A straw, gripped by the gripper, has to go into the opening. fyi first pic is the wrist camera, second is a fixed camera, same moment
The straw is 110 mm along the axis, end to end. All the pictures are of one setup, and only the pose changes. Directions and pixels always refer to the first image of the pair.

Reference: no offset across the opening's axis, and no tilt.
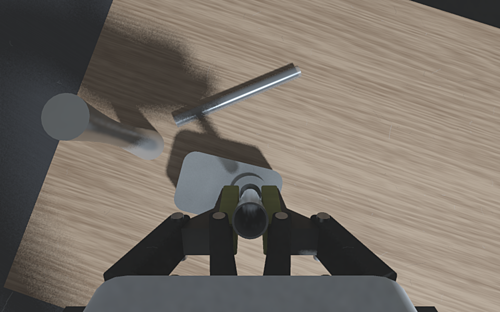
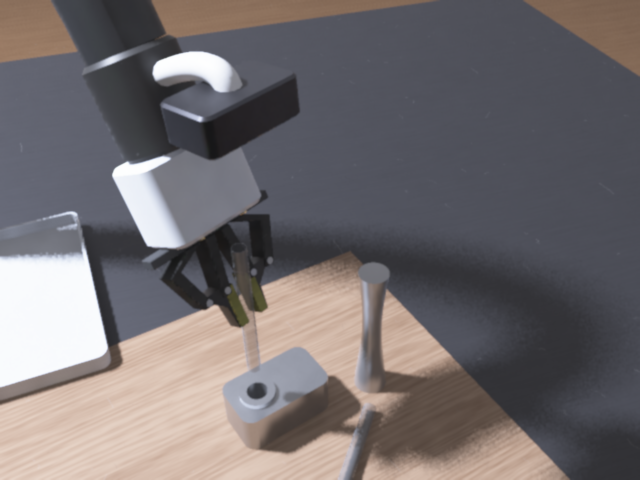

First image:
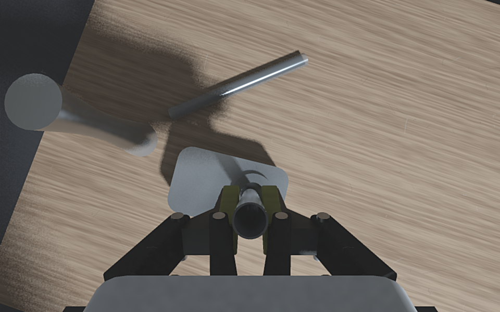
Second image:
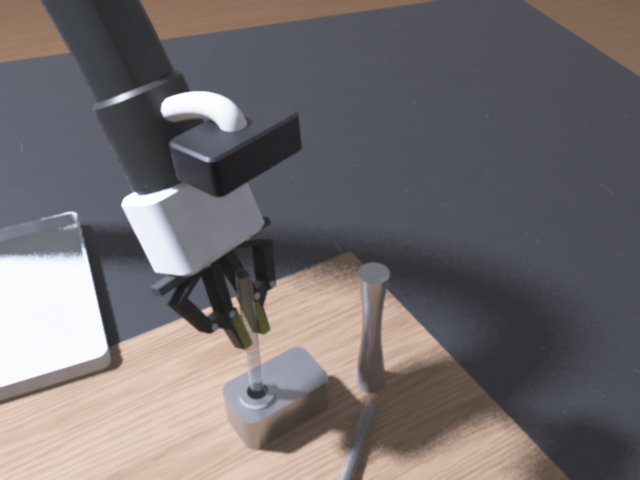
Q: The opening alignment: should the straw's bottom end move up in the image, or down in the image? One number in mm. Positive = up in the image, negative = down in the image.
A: 1

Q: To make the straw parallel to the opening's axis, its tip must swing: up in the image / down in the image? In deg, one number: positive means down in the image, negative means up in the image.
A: 0
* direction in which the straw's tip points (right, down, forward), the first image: [0.00, 0.07, 1.00]

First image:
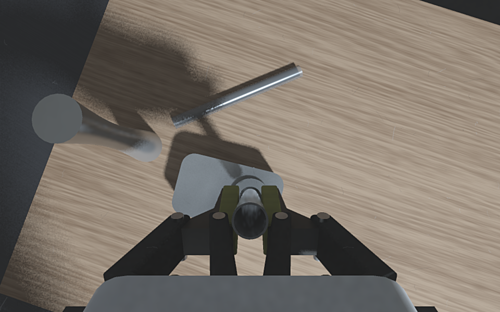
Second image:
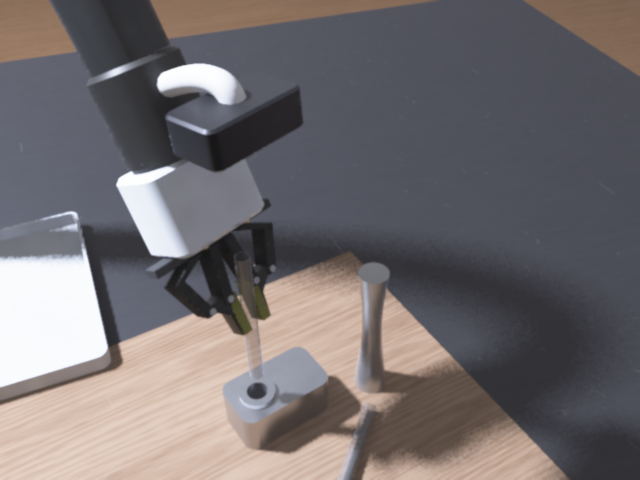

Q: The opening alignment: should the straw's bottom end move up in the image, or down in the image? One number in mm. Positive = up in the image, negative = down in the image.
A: -2

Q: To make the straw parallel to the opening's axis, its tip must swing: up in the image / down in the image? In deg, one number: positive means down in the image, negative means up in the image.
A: 0
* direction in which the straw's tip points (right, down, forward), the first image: [0.00, 0.07, 1.00]
